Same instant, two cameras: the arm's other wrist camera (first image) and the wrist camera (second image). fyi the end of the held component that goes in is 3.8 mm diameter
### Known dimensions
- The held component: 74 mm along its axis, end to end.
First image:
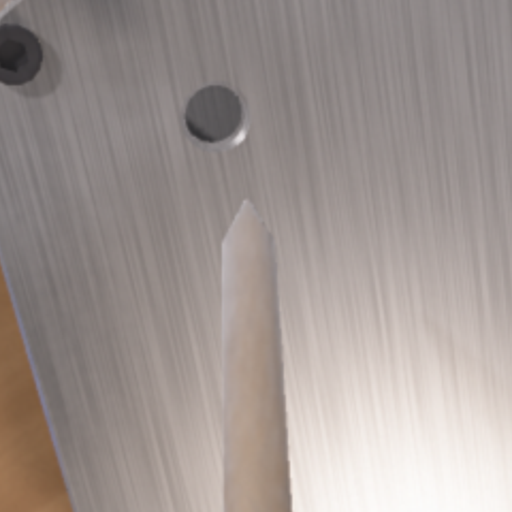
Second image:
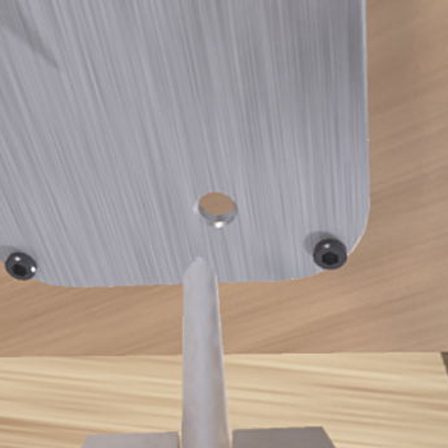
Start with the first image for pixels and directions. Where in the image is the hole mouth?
(215, 117)
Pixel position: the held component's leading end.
(247, 202)
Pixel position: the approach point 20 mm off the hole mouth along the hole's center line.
(259, 171)
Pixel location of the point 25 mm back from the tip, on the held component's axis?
(255, 442)
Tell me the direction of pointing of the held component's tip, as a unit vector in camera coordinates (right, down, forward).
[-0.03, -0.67, 0.74]
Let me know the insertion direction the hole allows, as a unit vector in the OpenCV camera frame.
[-0.19, -0.40, 0.90]
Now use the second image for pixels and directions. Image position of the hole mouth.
(215, 209)
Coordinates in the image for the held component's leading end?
(199, 258)
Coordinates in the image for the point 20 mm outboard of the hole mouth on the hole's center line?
(193, 315)
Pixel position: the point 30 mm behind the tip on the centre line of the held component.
(204, 402)
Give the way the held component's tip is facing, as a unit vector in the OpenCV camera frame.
[-0.03, -0.46, 0.89]
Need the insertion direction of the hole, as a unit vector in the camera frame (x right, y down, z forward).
[0.13, -0.71, 0.69]
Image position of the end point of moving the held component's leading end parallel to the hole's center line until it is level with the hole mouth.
(214, 187)
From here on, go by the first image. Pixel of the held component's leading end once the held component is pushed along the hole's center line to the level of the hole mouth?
(218, 160)
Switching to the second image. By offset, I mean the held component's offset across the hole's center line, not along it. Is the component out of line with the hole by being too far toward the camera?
Yes
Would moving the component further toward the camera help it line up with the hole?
No
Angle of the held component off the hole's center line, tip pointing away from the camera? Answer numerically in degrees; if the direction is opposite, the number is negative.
19
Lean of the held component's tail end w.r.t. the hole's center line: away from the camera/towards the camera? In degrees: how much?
Towards, 19 degrees
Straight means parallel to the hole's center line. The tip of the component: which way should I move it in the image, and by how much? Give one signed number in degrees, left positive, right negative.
-6°
